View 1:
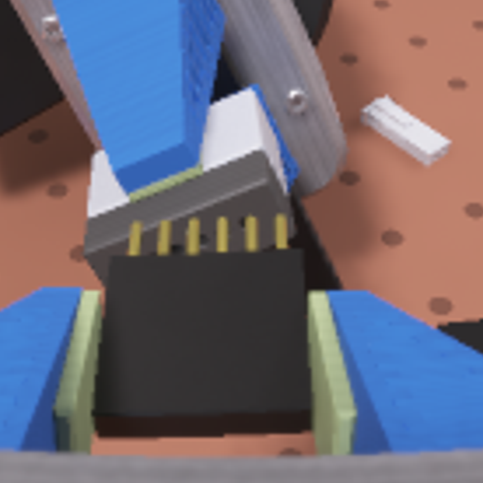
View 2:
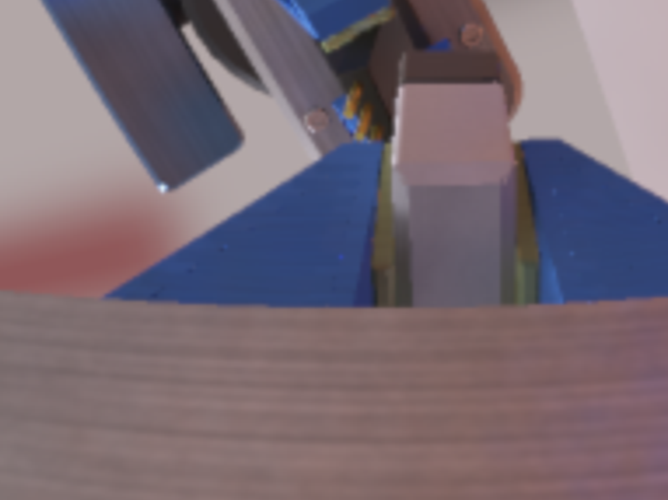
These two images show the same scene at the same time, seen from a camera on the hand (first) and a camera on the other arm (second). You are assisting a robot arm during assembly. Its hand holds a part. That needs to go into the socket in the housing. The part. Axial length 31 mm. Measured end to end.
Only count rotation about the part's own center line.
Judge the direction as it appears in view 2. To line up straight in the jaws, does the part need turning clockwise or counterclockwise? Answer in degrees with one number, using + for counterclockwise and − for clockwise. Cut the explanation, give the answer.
5
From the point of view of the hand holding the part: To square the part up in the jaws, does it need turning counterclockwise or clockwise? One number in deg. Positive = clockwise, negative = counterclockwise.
5
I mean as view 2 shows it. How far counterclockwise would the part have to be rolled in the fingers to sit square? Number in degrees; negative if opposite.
5
